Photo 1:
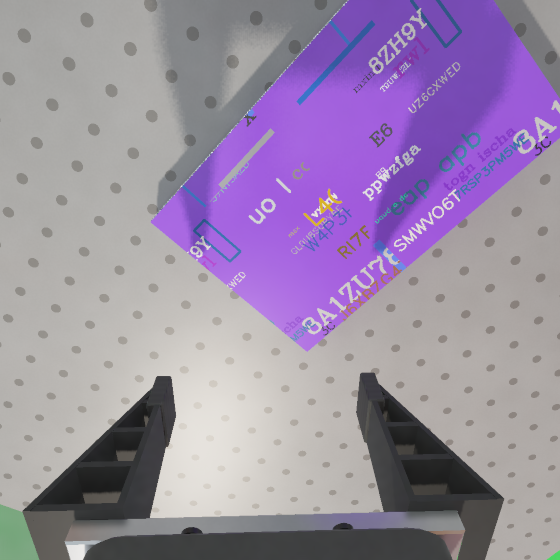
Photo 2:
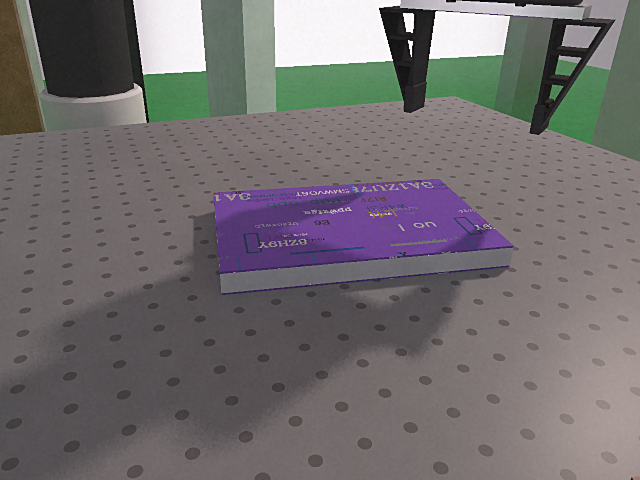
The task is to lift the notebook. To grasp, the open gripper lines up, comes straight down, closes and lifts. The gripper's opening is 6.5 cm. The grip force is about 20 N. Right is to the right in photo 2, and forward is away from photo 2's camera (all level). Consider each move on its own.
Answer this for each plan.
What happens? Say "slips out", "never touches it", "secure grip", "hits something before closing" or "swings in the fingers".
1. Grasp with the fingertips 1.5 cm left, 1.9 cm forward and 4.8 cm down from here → slips out
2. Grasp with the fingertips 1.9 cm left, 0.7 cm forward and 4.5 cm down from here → slips out
